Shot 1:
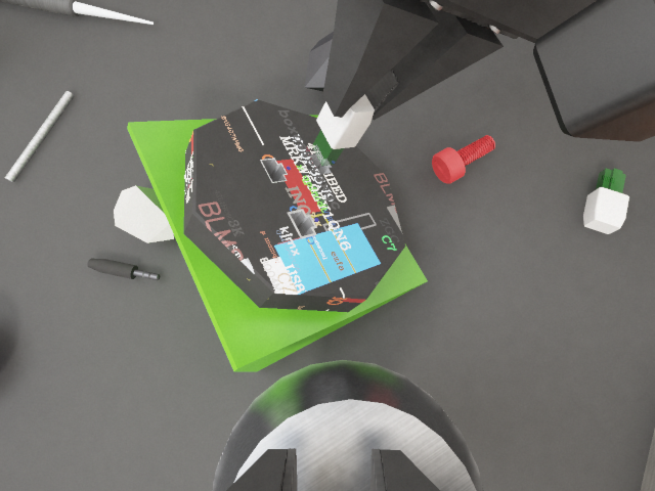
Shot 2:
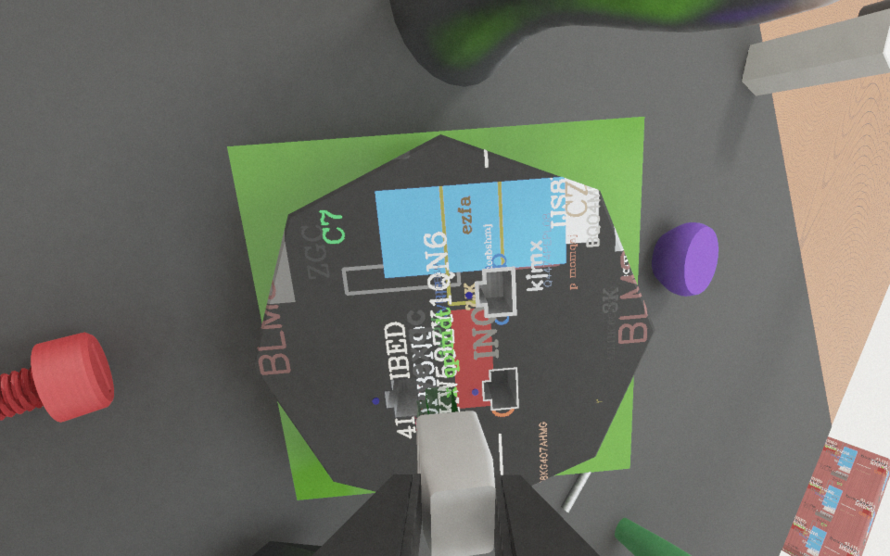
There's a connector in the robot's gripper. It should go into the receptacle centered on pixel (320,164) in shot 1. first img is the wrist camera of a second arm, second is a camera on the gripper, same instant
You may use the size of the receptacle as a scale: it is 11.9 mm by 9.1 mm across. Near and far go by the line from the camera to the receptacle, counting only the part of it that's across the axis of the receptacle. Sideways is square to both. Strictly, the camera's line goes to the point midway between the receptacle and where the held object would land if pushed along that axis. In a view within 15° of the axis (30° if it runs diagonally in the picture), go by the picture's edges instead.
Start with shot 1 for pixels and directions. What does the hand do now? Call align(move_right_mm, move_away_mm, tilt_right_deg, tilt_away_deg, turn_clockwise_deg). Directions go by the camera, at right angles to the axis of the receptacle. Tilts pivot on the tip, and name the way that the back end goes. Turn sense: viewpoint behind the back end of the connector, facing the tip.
align(1.6, 10.7, 4, 4, -4)
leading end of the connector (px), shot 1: (322, 155)
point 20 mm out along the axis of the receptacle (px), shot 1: (340, 137)
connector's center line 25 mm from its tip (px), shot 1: (345, 117)
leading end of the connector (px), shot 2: (438, 407)
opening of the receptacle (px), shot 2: (405, 398)
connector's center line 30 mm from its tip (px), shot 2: (457, 498)
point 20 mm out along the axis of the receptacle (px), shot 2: (400, 441)
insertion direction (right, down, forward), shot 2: [-0.05, -0.24, 0.97]
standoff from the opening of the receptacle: 1.36 cm
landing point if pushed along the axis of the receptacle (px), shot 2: (437, 381)
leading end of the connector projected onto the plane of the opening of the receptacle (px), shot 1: (309, 173)
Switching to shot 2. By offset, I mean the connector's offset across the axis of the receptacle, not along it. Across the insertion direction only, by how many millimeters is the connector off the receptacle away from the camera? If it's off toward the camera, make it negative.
-5.7 mm
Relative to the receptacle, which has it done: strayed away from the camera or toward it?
toward
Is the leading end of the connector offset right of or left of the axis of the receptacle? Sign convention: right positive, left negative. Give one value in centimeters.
0.91
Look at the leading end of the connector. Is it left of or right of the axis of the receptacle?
right
